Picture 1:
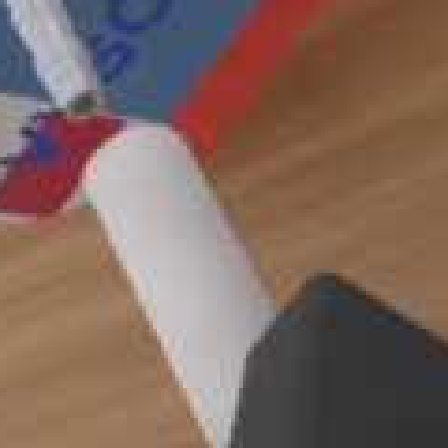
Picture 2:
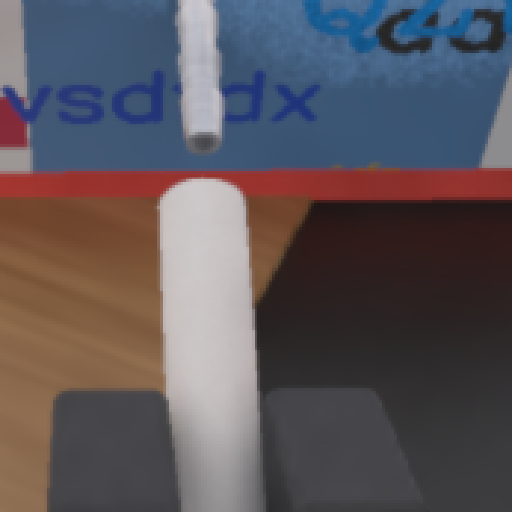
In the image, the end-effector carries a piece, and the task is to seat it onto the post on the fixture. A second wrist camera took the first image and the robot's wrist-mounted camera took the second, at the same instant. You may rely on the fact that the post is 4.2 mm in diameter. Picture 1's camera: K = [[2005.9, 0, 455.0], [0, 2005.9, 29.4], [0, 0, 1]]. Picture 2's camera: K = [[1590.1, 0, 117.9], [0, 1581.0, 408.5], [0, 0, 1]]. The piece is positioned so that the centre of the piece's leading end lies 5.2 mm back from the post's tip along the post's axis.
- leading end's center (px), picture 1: (133, 161)
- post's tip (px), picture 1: (84, 105)
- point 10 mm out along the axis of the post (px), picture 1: (132, 201)
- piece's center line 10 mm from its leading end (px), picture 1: (184, 260)
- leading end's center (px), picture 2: (201, 204)
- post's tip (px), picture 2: (203, 143)
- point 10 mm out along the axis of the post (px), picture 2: (208, 228)
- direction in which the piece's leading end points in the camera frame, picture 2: [-0.02, -0.85, 0.52]
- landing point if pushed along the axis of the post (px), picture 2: (199, 160)
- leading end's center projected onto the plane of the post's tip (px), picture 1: (108, 113)

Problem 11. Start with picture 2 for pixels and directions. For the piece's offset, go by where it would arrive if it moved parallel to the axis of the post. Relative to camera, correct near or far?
Near

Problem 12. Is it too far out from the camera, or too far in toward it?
Too far out from the camera, 2.4 mm.

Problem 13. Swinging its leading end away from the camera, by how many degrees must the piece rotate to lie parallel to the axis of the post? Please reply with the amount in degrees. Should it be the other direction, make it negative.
0.0

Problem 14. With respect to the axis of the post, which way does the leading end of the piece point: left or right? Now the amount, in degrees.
0.0°

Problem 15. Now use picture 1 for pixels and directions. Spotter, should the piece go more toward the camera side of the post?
Yes

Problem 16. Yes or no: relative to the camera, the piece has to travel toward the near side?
Yes

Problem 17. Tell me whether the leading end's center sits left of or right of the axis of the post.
right
